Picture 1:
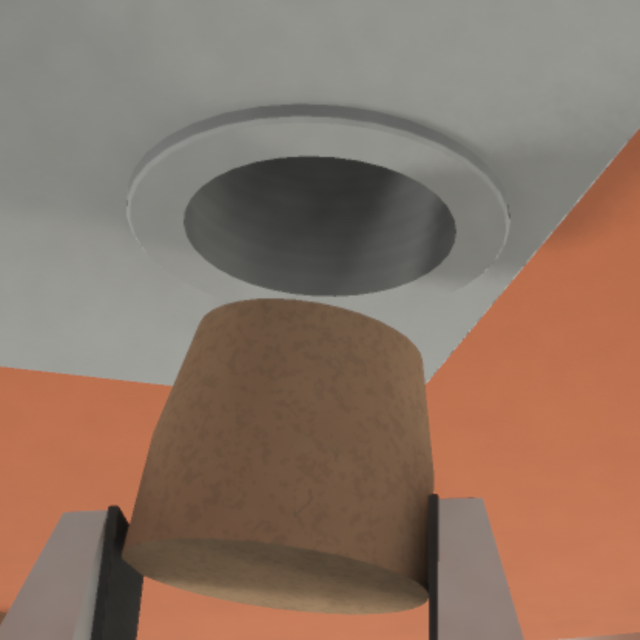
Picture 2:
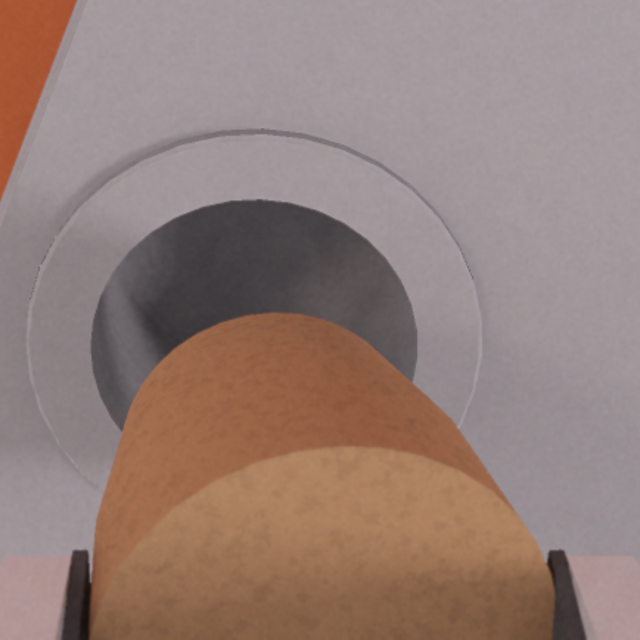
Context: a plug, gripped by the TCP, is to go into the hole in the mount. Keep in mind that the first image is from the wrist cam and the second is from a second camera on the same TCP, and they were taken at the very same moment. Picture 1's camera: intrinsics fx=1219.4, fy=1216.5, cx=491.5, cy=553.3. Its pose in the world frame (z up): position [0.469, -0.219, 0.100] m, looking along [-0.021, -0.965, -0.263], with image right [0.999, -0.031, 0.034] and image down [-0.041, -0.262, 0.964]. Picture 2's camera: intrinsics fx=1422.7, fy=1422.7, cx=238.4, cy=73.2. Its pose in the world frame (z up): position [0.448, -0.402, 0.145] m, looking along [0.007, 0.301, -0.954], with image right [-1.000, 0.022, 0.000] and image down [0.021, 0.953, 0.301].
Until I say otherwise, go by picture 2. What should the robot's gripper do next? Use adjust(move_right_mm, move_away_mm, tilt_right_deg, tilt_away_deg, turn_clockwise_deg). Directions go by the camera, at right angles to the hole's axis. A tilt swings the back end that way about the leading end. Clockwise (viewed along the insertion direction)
adjust(-0.9, -0.9, -8, 0, 0)
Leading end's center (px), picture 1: x=311, y=349
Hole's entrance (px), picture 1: x=322, y=233
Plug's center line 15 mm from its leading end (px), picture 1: x=292, y=483
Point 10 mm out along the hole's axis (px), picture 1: x=321, y=316
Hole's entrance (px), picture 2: x=254, y=351
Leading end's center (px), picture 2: x=267, y=445
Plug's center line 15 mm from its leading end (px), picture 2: x=299, y=558
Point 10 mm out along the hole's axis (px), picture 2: x=255, y=409
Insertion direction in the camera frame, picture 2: [0.00, -0.30, 0.95]
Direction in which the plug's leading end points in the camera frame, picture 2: [-0.13, -0.29, 0.95]
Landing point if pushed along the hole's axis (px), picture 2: x=264, y=359
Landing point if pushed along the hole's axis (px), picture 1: x=312, y=230
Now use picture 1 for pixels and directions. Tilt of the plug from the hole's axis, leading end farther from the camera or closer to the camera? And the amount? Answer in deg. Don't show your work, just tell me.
1.8° closer
